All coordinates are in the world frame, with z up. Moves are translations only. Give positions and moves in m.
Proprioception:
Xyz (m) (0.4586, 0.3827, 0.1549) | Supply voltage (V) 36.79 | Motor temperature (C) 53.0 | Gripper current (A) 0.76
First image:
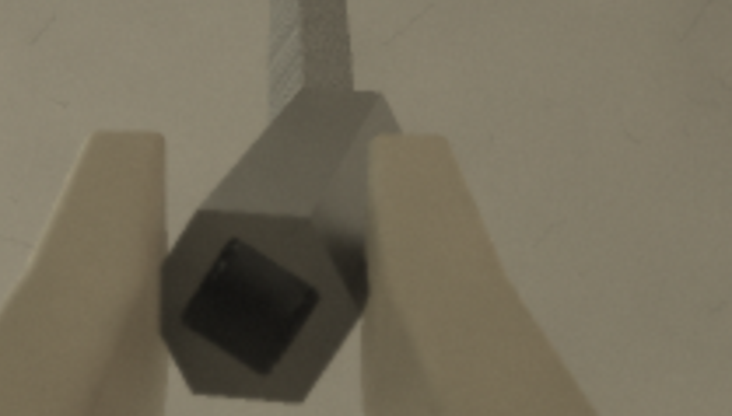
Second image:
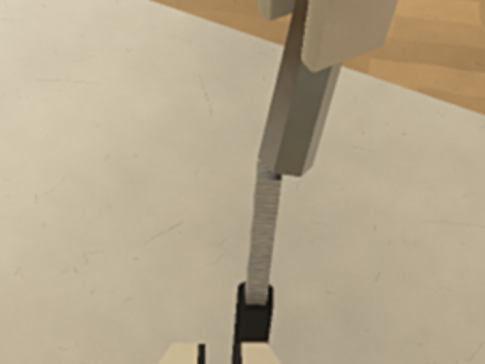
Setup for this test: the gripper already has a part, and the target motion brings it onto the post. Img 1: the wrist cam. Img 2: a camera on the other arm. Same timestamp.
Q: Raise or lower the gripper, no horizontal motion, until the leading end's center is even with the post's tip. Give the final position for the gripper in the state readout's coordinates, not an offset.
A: (0.4586, 0.3827, 0.1518)

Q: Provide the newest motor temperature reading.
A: 53.0 C
